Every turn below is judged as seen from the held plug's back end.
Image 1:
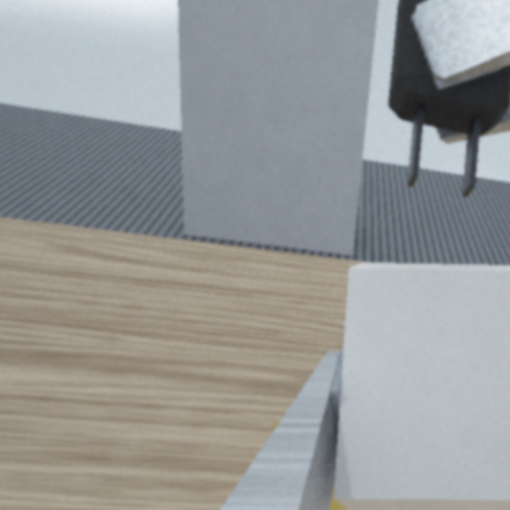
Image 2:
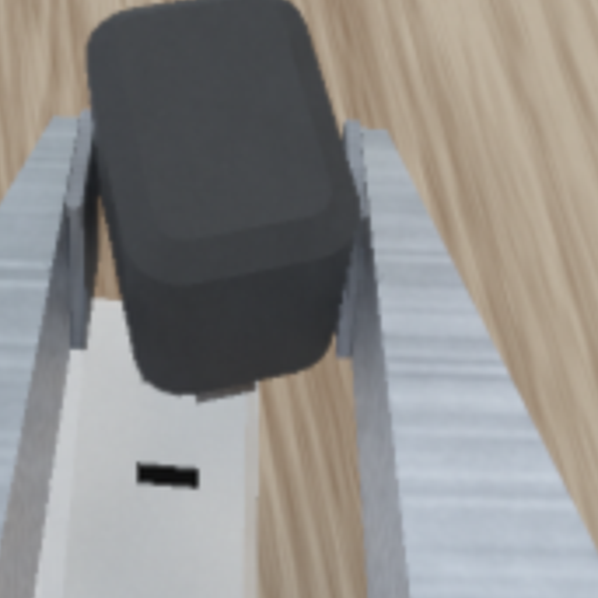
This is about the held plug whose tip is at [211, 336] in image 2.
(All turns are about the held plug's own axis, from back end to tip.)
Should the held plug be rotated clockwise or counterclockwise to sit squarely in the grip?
clockwise
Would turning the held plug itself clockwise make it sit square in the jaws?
yes
